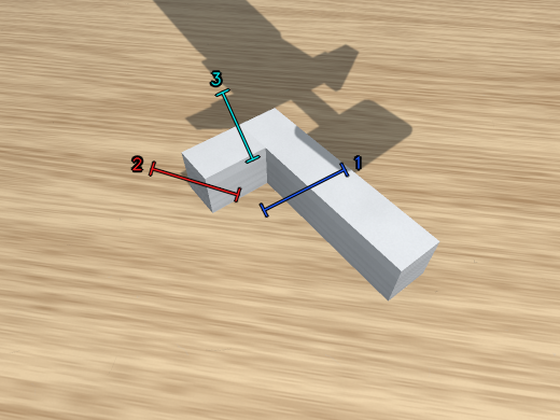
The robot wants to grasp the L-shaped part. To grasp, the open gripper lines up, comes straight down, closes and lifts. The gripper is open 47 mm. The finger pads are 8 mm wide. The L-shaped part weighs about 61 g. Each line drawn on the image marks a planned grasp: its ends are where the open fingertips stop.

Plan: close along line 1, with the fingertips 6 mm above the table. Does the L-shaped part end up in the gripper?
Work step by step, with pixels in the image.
Open fingertips: (263, 210) and (344, 169)
Way in: clear.
The fingers overlap it by 18 mm from their tips.
Width at the pads: 21 mm
Once gripped, the pads press on it head-on.
Weight: about 61 g
Center of mass: (300, 187), 6 mm horizontally from the middle of where it's gripped
The pads can hold that.
Answer: Yes.
